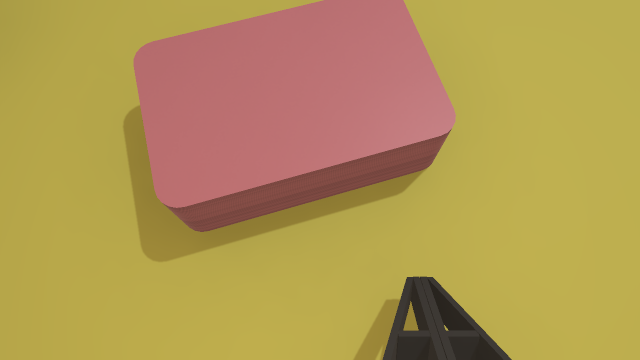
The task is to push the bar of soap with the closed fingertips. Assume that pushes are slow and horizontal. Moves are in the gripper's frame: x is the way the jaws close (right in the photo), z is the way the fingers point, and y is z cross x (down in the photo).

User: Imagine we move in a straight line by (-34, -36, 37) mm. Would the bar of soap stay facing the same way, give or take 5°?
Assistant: Yes

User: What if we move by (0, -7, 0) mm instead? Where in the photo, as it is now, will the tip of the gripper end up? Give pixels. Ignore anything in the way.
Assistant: (420, 266)
